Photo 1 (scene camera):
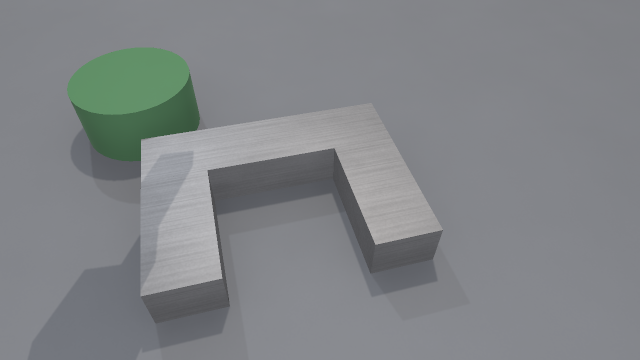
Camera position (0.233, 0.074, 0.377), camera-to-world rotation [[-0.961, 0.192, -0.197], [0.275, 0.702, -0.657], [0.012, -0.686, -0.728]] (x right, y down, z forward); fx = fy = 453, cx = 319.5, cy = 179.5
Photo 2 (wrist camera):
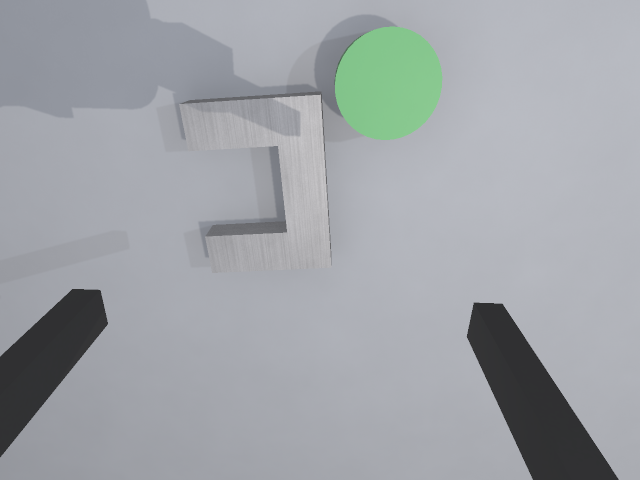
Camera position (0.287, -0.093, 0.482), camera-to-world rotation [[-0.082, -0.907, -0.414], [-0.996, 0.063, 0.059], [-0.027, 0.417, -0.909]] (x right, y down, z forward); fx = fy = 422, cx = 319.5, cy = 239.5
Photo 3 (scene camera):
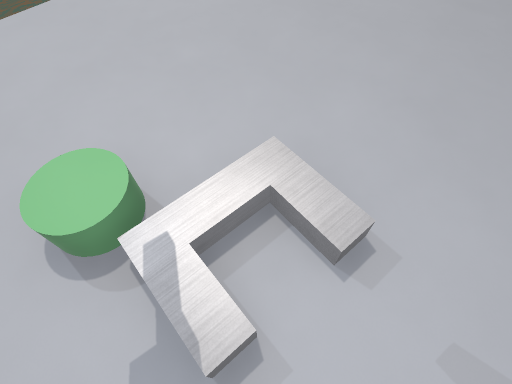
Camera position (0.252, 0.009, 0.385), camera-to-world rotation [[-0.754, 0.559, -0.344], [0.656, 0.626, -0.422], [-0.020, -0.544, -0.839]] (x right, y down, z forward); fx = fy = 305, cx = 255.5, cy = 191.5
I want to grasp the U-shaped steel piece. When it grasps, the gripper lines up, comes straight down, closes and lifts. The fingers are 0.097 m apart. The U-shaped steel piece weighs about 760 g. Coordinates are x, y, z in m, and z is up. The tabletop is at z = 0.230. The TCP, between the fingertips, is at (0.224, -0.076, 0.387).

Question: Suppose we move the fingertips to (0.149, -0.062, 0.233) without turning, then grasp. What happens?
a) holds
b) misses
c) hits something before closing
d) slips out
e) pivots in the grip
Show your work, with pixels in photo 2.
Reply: Open fingertips: (229, 271) and (373, 276)
Their height above the table: 0.003 m
Way in: clear.
Between the pads: nothing. They close 0.003 m to the side of it.
Answer: b

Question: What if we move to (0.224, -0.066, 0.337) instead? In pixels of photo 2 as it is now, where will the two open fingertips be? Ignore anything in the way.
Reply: (145, 232) and (402, 240)

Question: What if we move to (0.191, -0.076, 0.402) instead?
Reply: (116, 437) and (476, 451)

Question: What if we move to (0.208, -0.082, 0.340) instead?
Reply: (194, 268) and (445, 277)

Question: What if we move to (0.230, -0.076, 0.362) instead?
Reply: (140, 244) and (446, 254)

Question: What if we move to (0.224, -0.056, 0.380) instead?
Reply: (51, 294) and (389, 305)

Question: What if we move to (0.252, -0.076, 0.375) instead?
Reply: (100, 190) and (461, 202)

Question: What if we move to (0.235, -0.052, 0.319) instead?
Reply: (122, 192) and (360, 199)
